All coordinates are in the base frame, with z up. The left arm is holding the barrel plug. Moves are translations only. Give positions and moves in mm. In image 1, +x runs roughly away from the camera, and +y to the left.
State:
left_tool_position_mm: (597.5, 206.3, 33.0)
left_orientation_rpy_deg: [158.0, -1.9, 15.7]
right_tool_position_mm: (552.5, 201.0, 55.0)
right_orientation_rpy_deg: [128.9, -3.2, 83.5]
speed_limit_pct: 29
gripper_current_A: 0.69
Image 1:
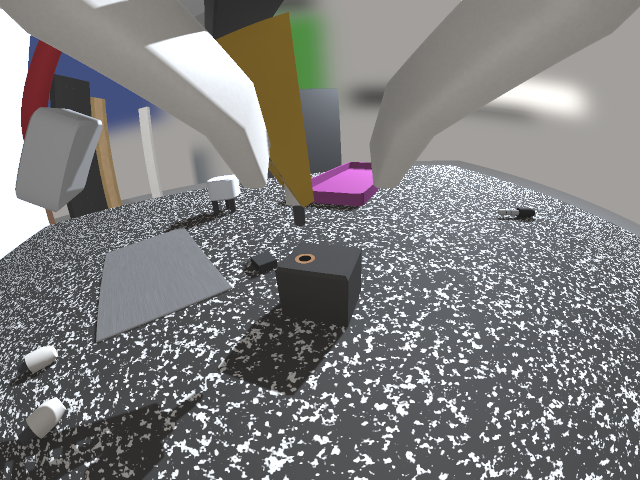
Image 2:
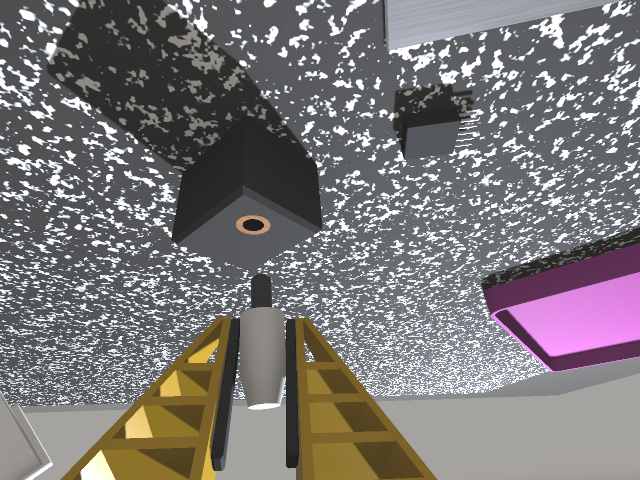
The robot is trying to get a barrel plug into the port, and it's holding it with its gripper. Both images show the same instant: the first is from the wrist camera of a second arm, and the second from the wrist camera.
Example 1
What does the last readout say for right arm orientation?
[128.9, -3.2, 83.5]

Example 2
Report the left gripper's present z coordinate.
33.0

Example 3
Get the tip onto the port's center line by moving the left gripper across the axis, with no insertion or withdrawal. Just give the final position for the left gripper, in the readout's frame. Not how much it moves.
(595.1, 205.6, 33.0)

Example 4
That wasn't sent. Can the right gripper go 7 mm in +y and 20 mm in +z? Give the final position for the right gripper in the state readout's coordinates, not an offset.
(552.5, 208.0, 75.0)
